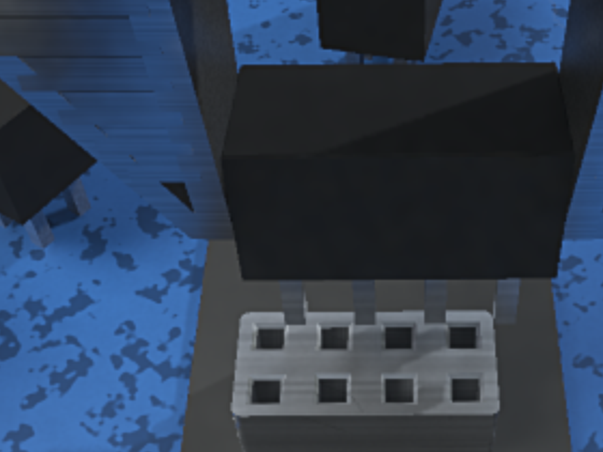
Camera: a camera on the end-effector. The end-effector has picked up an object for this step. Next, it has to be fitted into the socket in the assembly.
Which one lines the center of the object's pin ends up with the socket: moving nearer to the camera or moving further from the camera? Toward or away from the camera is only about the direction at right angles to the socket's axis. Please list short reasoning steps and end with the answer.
Leading end at x=400, y=294, socket at x=366, y=361
Gap along the axis ≈ 7.0 mm
Pushed straight in, it lands at x=400, y=331
Its miss has a component of 29.0 px further from the camera
Scale that way ≈ 6.42 px/mm
Offset = 29.0 / 6.42 = 4.5 mm
Answer: nearer

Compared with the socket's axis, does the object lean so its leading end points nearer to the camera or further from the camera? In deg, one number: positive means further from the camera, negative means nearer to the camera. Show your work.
If it were straight, the object would be seen about 41° from end-on
It's seen about 49° from end-on
Its back end leans 49 - 41 = 8° further from the camera, so its leading end points nearer to the camera
Answer: -8
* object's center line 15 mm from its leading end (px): x=398, y=185
